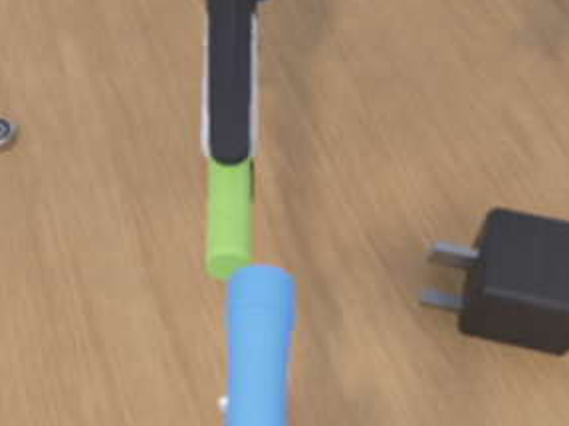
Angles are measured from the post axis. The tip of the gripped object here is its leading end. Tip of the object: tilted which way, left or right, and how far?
3° to the right

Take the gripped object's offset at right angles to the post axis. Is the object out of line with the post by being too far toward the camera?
No

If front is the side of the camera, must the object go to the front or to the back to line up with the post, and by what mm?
To the front, 5.0 mm.

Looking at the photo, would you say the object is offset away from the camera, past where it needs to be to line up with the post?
Yes

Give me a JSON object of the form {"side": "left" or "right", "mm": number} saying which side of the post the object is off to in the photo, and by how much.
{"side": "right", "mm": 8.5}
